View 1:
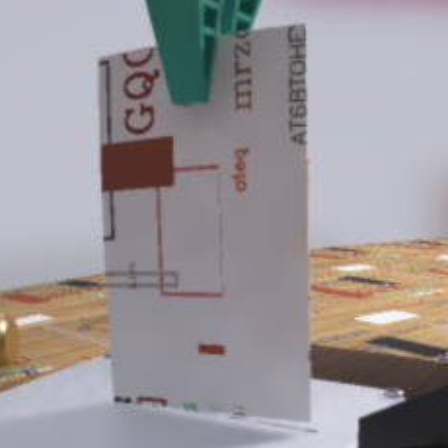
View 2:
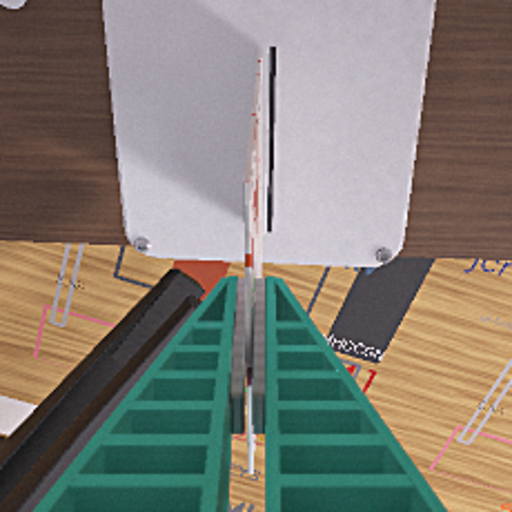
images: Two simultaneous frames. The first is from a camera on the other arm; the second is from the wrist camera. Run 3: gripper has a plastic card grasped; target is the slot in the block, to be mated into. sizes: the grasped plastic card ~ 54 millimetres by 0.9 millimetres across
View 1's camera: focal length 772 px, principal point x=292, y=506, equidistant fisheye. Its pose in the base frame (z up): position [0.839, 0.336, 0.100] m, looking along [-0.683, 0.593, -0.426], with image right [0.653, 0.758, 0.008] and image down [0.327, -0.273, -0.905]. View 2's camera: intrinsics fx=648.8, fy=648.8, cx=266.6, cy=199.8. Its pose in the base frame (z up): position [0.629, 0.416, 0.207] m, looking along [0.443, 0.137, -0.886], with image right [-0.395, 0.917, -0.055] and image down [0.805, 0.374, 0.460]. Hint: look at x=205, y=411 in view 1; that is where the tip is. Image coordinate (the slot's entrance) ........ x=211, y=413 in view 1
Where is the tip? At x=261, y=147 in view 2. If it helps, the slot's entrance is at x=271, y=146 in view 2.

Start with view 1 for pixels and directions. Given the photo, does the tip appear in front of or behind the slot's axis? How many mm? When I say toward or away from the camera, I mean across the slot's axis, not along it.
2.1 mm in front

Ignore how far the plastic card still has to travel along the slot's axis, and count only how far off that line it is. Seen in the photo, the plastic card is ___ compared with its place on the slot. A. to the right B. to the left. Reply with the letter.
B

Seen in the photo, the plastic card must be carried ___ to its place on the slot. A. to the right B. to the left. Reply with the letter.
A

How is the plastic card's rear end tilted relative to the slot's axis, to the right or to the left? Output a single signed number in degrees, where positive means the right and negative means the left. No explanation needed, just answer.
-0.8

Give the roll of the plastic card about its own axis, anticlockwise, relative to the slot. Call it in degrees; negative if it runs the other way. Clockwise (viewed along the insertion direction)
1.0

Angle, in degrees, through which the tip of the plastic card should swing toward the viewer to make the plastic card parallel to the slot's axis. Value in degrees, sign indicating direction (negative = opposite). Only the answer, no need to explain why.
-3.3
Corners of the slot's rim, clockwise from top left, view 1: x=122, y=399, x=126, y=398, x=313, y=429, x=310, y=431
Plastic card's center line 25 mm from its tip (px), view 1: x=200, y=304
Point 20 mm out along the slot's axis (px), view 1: x=209, y=330
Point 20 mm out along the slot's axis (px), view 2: x=267, y=178
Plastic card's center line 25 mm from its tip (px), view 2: x=259, y=184
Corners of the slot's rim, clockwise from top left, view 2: x=270, y=50, x=276, y=50, x=271, y=230, x=266, y=230
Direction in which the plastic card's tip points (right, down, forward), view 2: [0.01, -0.42, 0.91]
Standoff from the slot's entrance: 1.3 mm
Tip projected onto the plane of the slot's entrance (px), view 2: x=261, y=146
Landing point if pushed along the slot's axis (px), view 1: x=205, y=416

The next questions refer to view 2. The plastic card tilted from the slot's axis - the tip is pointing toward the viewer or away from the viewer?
Away

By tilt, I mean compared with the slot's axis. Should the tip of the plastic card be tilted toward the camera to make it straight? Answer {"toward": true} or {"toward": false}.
{"toward": true}

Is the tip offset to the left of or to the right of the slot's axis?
Left
